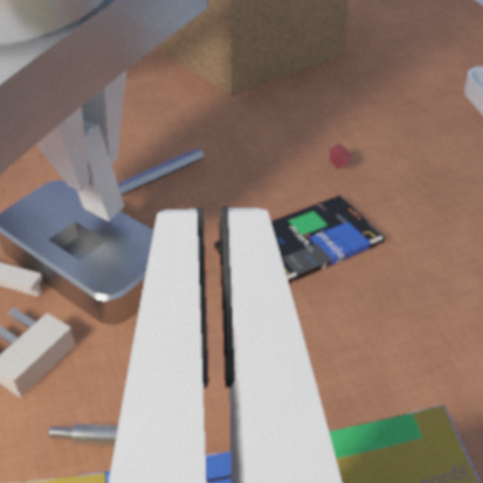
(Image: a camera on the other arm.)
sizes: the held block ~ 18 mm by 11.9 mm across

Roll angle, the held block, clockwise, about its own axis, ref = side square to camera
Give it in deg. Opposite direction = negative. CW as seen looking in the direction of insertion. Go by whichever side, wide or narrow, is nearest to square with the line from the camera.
-33
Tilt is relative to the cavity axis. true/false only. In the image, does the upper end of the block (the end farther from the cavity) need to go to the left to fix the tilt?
false
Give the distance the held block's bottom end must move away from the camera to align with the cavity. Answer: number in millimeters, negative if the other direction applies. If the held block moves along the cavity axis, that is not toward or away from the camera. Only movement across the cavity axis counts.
-12
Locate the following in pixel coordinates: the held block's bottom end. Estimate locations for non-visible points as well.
(104, 208)
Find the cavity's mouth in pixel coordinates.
(77, 240)
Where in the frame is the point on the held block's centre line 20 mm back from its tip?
(94, 180)
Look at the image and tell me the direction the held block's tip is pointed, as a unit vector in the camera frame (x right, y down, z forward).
[0.14, 0.63, 0.76]
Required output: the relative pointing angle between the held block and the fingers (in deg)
0
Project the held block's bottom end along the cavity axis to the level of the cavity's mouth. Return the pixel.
(106, 219)
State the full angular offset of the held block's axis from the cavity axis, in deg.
9
